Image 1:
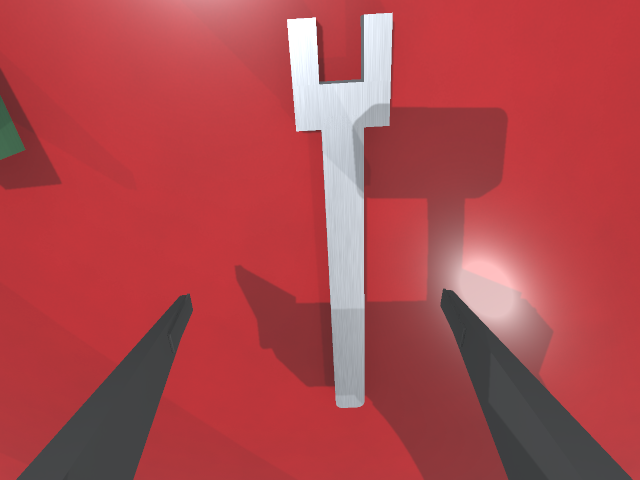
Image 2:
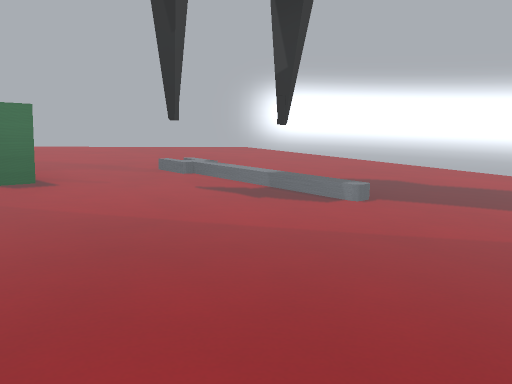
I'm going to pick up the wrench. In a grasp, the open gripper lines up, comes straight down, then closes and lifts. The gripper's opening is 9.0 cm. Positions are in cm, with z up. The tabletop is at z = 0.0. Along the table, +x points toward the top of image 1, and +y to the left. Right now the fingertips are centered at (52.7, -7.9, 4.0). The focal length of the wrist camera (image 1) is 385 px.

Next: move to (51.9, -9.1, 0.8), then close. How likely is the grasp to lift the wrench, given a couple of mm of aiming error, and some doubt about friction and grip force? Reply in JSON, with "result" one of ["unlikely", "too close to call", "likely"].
{"result": "too close to call"}

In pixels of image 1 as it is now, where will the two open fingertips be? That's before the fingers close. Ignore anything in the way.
(242, 270) and (444, 267)

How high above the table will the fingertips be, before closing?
0.8 cm
